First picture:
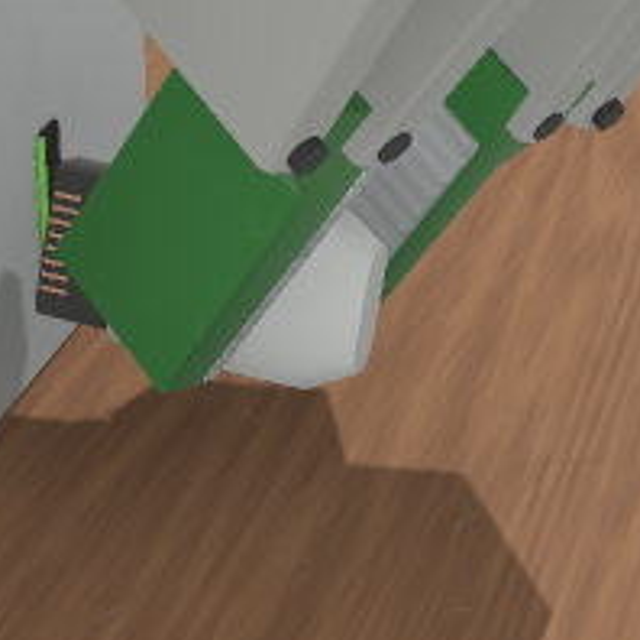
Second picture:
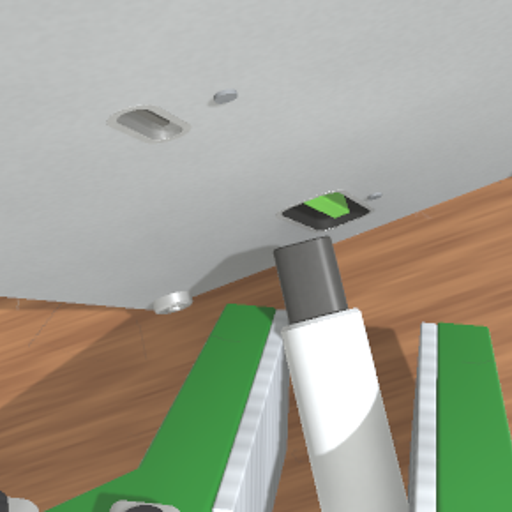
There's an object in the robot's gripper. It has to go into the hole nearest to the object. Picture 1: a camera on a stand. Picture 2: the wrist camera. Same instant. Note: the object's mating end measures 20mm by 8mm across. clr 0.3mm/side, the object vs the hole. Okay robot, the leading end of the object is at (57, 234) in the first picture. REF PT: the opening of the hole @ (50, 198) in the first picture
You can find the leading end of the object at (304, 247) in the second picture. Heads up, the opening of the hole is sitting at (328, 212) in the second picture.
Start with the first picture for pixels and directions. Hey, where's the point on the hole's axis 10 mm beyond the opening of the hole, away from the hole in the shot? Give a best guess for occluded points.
(124, 206)
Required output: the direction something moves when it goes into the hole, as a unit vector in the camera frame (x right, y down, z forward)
[-0.99, -0.09, 0.14]
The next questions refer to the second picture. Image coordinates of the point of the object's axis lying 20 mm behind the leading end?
(338, 390)
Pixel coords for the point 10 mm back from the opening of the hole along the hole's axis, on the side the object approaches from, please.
(349, 281)
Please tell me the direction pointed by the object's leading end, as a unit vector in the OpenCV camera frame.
[-0.25, -0.94, 0.23]
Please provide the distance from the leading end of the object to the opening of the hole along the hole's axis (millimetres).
2.9
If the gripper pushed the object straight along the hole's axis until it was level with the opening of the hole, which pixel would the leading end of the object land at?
(298, 228)
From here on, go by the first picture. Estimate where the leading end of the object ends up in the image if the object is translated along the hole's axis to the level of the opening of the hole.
(35, 232)
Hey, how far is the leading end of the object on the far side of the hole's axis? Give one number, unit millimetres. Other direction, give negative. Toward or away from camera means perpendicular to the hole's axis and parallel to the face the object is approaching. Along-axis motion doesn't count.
-3.9
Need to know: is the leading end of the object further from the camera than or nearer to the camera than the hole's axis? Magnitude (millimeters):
3.9 mm nearer
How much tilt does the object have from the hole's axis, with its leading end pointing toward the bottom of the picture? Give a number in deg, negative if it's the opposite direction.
-7
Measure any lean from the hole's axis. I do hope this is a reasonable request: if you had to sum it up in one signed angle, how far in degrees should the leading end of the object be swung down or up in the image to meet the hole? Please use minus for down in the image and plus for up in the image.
-7°
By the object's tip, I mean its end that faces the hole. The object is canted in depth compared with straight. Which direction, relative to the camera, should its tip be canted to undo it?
Toward the camera
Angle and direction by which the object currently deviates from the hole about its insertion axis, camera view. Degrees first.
14° clockwise
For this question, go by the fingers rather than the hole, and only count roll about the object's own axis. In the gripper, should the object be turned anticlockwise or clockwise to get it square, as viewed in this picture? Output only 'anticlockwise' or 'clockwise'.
anticlockwise
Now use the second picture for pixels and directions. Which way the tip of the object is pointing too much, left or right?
It points too much to the right.
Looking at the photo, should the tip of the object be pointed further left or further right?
It should be pointed further left.
